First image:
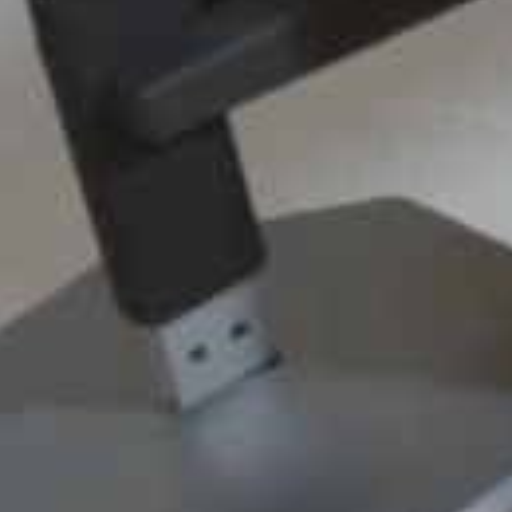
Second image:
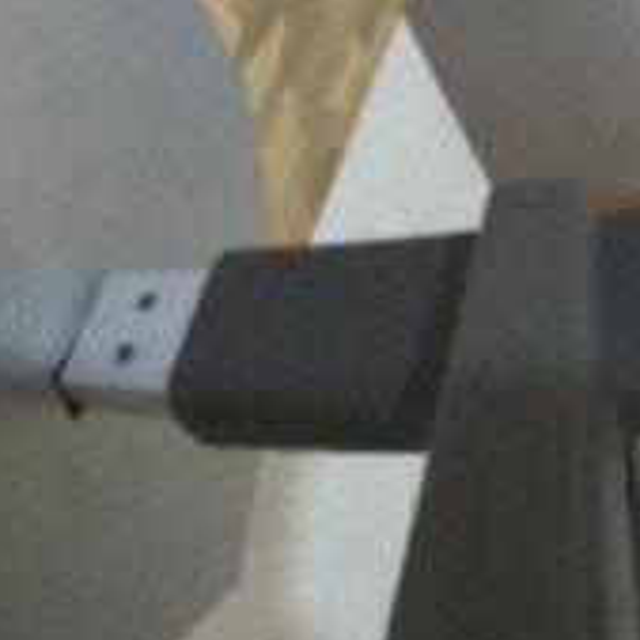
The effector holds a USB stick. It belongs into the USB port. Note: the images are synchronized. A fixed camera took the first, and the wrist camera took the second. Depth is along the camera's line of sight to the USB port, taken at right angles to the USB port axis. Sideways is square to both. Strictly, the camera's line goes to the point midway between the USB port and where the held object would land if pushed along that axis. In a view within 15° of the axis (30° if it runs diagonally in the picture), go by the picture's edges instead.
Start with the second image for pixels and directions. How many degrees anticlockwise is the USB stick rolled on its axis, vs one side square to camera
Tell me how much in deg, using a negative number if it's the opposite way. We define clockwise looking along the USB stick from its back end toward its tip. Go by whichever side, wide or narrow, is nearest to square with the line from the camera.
-35
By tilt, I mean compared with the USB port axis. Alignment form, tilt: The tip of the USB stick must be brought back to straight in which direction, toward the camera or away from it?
The tip must be brought back 5° toward the camera.
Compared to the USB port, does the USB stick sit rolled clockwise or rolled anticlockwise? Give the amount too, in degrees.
19° anticlockwise
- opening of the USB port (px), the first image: (220, 373)
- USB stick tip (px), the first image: (219, 376)
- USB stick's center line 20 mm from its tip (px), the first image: (175, 225)
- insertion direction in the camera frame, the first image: [0.19, 0.77, 0.61]
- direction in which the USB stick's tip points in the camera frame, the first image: [0.10, 0.77, 0.62]
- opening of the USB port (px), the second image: (96, 356)
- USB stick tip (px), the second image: (98, 341)
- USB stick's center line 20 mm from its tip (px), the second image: (303, 345)
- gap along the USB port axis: 0.6 mm
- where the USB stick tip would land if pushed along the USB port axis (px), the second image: (92, 340)
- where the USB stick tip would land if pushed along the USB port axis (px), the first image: (221, 381)
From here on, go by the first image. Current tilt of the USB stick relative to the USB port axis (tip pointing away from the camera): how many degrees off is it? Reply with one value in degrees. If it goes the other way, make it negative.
+3
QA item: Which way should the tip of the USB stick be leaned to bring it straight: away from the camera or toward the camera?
The tip should be leaned 3° toward the camera.
